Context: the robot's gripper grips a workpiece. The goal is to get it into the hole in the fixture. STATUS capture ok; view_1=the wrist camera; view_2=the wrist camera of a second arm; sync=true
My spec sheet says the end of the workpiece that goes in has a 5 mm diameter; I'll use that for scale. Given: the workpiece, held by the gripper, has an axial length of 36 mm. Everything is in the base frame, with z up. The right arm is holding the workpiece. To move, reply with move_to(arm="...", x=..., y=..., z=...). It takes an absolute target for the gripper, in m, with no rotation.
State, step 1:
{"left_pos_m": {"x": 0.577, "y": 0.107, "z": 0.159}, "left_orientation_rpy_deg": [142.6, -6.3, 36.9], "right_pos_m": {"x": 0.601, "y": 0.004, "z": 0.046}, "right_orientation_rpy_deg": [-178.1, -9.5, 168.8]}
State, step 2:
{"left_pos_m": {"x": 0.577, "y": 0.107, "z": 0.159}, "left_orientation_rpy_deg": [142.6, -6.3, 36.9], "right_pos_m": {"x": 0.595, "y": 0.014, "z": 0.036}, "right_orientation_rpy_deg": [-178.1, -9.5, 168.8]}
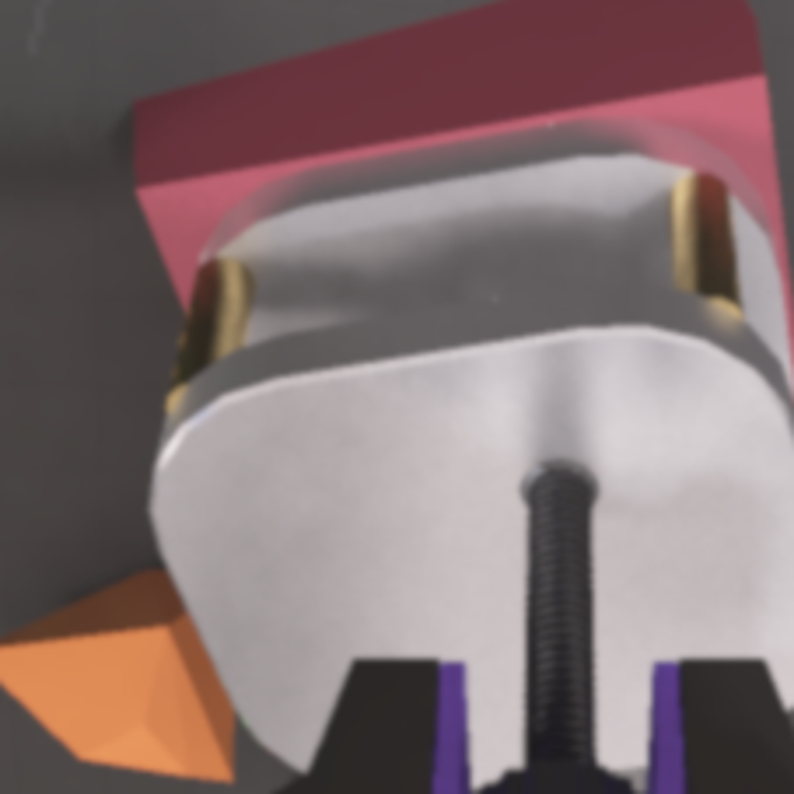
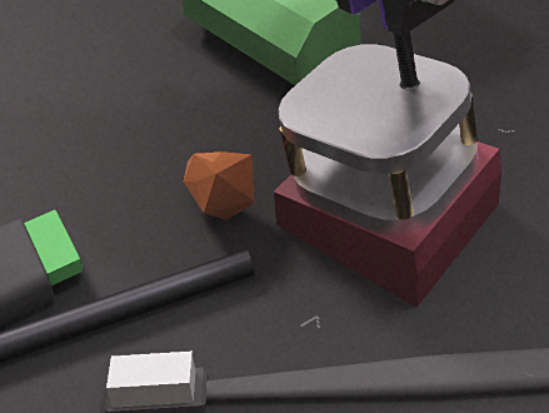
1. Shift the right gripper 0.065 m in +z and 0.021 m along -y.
move_to(arm="right", x=0.595, y=-0.007, z=0.101)
